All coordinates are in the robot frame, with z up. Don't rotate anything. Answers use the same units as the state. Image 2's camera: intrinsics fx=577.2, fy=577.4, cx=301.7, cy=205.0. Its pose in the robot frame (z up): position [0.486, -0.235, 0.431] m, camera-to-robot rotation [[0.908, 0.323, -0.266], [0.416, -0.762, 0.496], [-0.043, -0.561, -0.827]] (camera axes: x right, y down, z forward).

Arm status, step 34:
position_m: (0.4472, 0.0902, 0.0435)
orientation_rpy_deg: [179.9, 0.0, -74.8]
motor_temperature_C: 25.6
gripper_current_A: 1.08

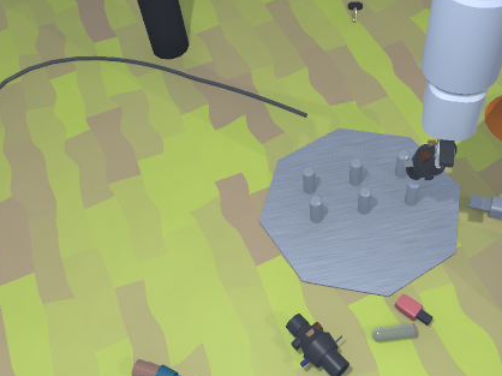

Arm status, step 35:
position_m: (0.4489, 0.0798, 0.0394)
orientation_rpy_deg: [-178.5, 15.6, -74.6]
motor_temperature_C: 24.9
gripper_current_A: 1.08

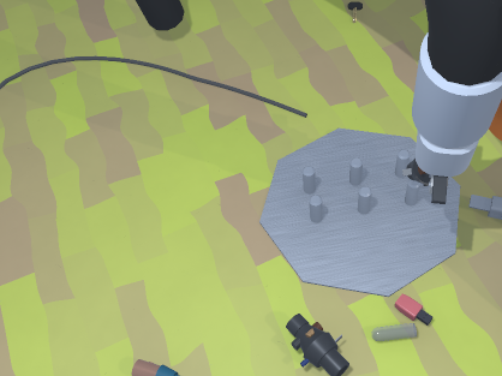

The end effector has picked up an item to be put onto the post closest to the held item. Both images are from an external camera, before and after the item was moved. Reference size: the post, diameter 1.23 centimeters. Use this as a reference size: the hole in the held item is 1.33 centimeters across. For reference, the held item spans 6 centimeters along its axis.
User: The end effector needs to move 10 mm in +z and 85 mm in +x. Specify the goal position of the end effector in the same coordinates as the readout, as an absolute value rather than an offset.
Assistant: (0.5339, 0.0798, 0.0494)
